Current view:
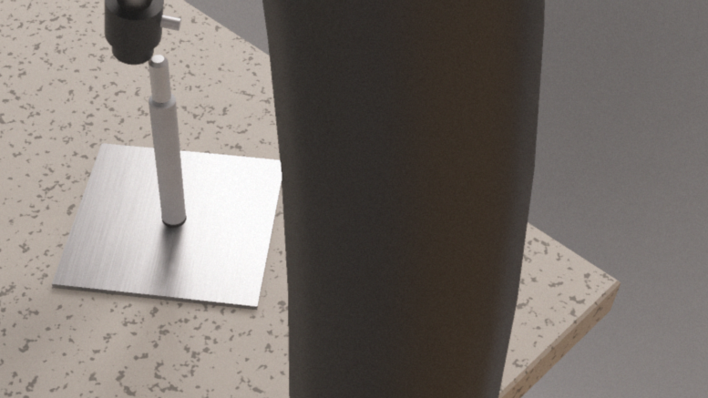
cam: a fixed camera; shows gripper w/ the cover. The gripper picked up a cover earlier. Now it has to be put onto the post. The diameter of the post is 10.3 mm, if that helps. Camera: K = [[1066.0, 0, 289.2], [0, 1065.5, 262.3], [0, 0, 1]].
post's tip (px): (157, 58)
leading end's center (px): (132, 49)
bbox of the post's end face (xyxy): [151, 54, 164, 62]
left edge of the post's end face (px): (151, 59)
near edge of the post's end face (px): (158, 62)
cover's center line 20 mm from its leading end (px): (133, 21)
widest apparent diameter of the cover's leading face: 43 px
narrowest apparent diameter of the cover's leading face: 31 px
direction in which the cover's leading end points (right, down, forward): [-0.14, 0.54, 0.83]
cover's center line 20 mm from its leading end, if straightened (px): (128, 17)
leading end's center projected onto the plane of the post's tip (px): (133, 53)
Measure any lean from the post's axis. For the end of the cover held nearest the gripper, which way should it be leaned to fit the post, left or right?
left
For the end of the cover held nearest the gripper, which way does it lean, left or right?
right
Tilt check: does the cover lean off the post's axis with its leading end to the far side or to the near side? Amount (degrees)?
9.0° to the far side
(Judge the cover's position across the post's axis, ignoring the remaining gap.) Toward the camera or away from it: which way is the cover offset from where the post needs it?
Away
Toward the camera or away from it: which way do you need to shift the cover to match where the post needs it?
Toward
